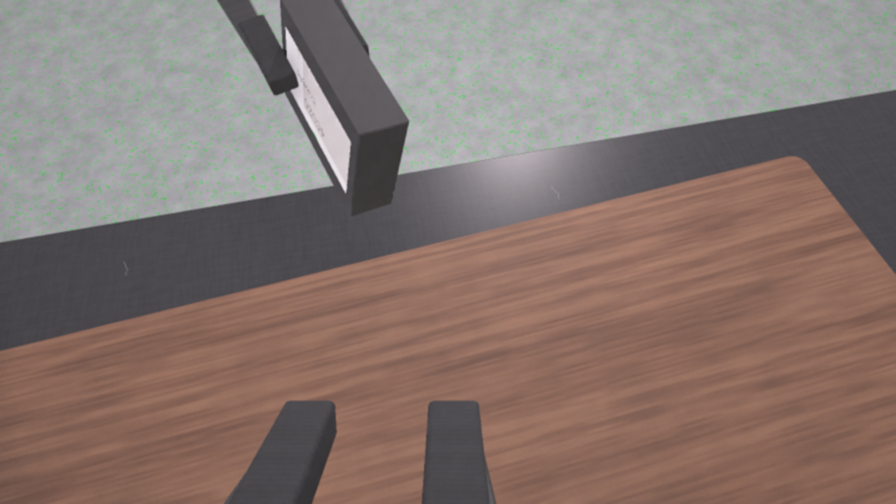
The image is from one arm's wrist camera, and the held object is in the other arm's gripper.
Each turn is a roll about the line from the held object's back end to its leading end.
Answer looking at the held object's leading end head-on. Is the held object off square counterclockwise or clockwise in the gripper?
Clockwise
